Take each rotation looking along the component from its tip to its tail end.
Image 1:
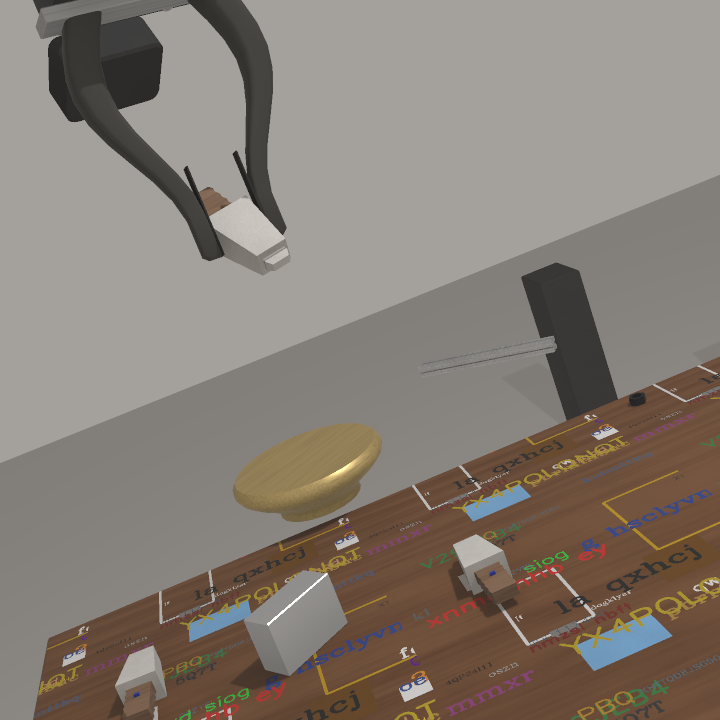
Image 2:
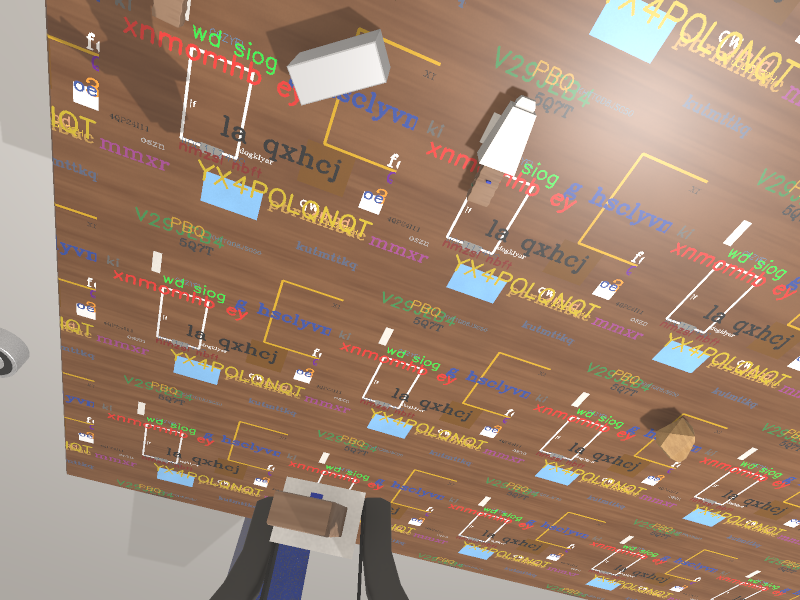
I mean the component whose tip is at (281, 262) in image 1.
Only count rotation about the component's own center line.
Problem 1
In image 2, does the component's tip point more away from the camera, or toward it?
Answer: Away

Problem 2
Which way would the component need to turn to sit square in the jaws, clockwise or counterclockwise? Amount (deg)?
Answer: Clockwise, 11 deg

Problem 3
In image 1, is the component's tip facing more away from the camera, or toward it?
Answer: Toward
